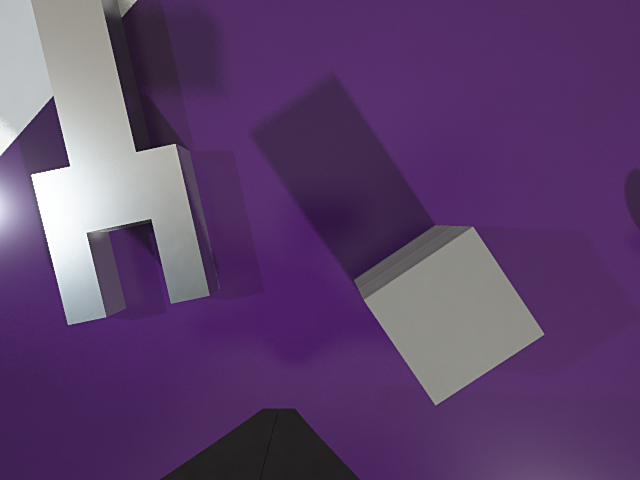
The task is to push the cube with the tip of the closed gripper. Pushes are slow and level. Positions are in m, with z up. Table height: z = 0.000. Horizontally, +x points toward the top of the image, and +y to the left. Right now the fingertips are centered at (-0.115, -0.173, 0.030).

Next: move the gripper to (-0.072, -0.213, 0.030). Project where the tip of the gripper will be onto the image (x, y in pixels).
(403, 290)

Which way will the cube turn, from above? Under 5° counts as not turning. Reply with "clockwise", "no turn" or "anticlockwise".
clockwise
